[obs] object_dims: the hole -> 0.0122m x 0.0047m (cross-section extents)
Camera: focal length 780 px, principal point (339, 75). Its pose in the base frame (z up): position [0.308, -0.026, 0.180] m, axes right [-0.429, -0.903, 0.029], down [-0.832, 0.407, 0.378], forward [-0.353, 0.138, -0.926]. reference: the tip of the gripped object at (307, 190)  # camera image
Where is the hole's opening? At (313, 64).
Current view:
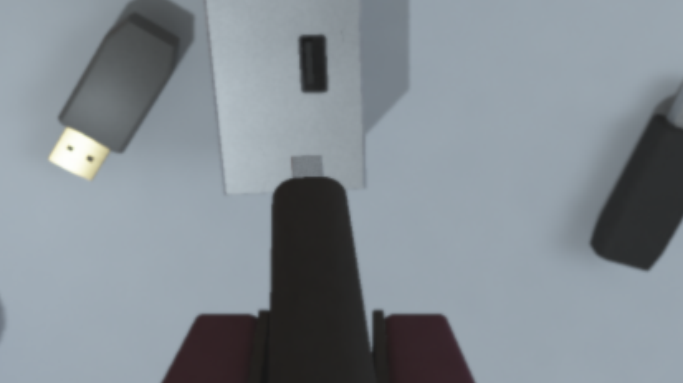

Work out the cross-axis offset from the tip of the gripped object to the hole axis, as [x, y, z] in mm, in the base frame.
[-1.4, -0.2, 0.0]
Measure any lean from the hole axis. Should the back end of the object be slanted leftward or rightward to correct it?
It should be slanted leftward.
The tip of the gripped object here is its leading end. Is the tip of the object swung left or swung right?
It's swung left.
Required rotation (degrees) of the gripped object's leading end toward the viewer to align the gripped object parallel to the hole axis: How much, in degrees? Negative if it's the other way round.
+1
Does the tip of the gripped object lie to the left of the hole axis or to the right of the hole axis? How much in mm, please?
0.8 mm left
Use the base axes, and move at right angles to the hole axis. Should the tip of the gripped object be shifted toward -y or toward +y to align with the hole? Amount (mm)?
0.2 mm -y
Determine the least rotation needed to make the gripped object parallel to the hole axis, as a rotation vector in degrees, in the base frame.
[-3, 0, 0]
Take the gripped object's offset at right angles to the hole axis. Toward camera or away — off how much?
1.1 mm toward the camera.
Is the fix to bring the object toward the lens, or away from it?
Away from the lens, 1.1 mm.
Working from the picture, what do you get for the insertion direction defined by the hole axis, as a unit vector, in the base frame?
[0.00, 0.00, -1.00]
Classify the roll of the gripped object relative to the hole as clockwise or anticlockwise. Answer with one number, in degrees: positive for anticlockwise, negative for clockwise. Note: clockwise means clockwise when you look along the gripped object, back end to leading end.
-2
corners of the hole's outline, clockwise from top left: (300, 37), (323, 36), (325, 90), (303, 91)
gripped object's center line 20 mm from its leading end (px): (312, 271)
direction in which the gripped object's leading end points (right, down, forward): [-0.07, -0.36, 0.93]
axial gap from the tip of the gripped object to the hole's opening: 54.4 mm
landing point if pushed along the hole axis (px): (309, 59)
